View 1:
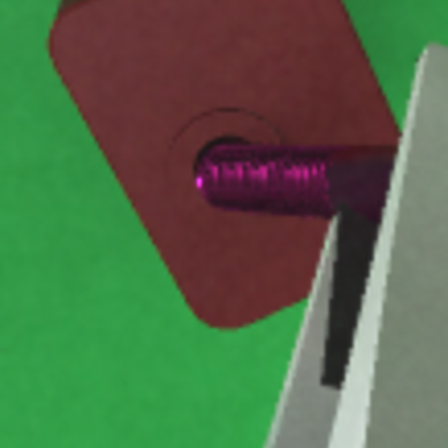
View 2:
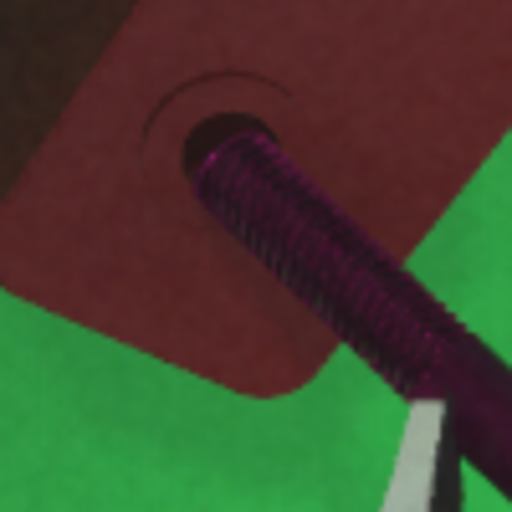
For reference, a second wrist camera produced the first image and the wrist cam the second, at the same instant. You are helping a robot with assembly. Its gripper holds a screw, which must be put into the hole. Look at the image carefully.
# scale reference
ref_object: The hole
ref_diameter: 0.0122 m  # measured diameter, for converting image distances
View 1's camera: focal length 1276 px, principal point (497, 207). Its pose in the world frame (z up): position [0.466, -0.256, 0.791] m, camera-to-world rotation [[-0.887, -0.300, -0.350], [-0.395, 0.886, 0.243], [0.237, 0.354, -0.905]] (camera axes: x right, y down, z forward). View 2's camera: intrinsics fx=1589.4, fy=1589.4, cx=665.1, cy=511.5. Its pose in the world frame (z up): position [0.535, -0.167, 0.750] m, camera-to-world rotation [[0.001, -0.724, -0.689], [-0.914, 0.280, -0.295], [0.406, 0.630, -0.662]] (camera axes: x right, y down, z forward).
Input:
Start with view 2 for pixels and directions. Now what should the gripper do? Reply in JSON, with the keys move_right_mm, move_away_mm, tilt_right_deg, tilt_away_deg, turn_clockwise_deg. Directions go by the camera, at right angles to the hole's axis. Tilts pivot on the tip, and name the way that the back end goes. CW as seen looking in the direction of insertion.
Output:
{"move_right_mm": 0.7, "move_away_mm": 0.7, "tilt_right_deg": -19, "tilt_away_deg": -27, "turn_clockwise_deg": 0}
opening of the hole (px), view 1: (228, 168)
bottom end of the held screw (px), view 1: (225, 177)
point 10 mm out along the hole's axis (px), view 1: (231, 187)
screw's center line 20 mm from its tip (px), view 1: (288, 180)
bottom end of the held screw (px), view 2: (229, 166)
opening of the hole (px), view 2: (231, 156)
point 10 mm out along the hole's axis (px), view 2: (250, 197)
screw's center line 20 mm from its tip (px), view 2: (340, 272)
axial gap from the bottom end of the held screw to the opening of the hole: 3 mm
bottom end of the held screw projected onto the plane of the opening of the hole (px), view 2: (223, 154)
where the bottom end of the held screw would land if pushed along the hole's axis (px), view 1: (224, 171)
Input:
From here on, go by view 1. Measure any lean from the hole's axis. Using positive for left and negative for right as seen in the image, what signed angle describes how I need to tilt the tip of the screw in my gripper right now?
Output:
-30°
